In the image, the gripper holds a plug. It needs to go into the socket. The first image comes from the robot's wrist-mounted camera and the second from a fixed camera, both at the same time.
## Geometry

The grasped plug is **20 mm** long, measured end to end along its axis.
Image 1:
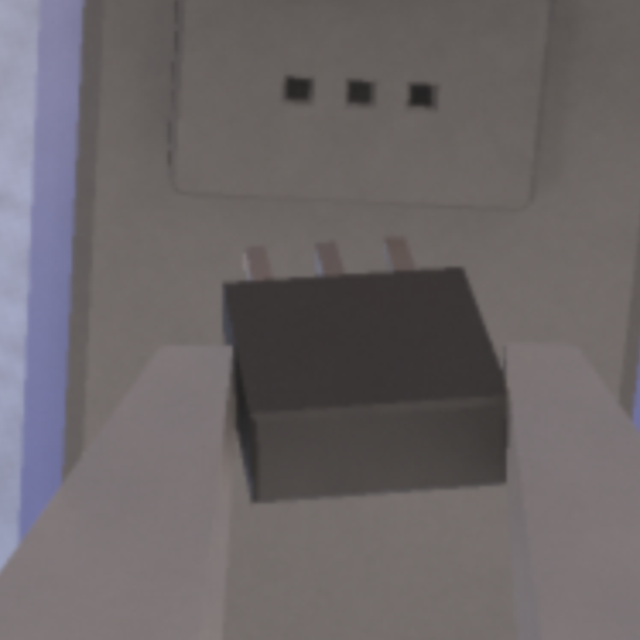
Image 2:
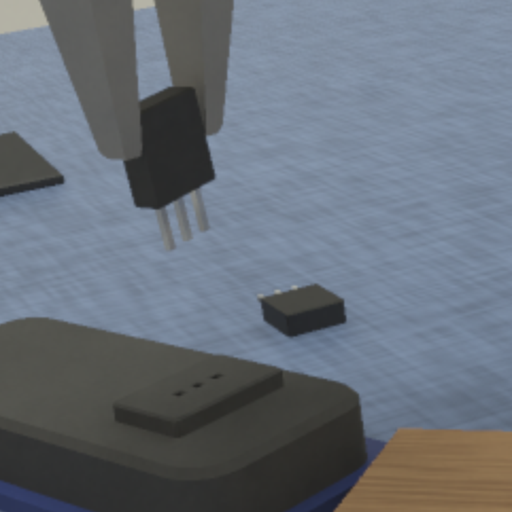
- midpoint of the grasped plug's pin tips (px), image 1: (325, 251)
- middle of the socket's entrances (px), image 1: (360, 93)
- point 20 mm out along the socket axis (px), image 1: (379, 251)
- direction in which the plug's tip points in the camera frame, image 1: [-0.14, -0.36, 0.92]
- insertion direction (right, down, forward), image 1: [-0.05, -0.36, 0.93]
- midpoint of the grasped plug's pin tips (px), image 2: (187, 239)
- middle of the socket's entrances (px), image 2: (197, 384)
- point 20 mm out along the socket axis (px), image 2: (173, 249)
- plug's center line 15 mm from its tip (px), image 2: (161, 134)
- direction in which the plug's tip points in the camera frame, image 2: [0.17, 0.87, 0.47]
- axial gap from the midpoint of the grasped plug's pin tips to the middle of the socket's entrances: 21 mm
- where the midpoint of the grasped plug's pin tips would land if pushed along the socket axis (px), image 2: (212, 377)
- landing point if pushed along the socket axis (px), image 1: (312, 90)

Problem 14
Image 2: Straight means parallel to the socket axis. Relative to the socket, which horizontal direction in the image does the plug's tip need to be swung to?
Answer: Left

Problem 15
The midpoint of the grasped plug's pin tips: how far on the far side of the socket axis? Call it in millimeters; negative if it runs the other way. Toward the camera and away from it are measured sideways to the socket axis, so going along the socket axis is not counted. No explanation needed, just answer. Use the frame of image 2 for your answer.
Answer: 2

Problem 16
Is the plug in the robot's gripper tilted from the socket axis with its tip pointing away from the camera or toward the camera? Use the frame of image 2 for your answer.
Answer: away

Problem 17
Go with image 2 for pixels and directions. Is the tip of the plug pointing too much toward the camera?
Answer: No

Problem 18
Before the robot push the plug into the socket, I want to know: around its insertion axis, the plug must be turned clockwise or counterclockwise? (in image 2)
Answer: Clockwise

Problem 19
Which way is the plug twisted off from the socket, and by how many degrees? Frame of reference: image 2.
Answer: Counterclockwise, 4.5°

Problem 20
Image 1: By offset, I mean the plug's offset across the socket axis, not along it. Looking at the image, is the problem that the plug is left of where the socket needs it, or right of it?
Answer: It's left of it.

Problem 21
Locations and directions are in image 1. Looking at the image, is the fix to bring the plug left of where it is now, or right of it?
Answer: The fix is to bring it right.

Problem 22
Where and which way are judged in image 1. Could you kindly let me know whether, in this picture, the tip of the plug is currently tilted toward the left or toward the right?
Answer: The tip is tilted toward the left.

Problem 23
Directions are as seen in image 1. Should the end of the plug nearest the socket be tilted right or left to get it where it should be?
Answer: right

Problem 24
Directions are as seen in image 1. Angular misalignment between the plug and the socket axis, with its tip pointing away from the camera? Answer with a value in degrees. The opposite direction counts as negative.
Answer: -0.8
